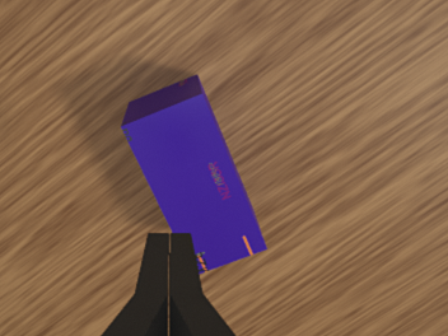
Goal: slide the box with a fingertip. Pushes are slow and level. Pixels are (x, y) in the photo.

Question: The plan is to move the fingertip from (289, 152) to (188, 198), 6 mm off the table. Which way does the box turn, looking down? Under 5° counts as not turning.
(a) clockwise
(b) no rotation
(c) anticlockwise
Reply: a
